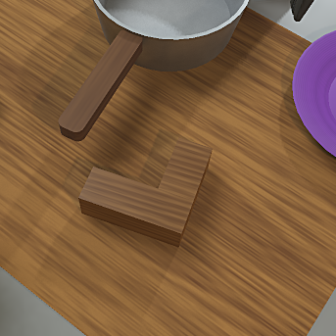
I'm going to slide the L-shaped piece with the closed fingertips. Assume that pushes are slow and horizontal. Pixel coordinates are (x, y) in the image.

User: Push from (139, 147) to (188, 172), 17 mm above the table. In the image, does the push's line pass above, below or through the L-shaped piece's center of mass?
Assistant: Above it

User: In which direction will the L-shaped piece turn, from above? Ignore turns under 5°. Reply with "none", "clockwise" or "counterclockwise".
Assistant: clockwise
